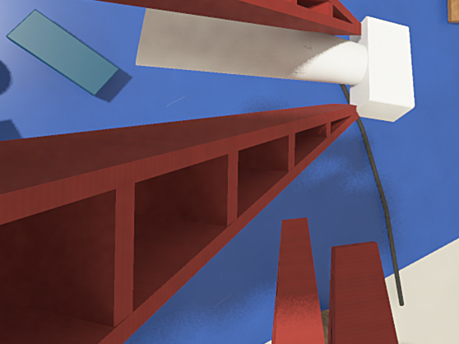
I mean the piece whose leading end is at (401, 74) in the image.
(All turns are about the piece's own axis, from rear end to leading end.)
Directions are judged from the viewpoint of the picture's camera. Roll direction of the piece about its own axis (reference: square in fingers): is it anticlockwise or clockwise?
anticlockwise
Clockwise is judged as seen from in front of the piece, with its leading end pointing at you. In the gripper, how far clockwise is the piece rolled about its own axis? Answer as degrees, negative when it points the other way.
26.0
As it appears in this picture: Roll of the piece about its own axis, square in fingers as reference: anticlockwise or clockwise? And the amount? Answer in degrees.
26.0° anticlockwise
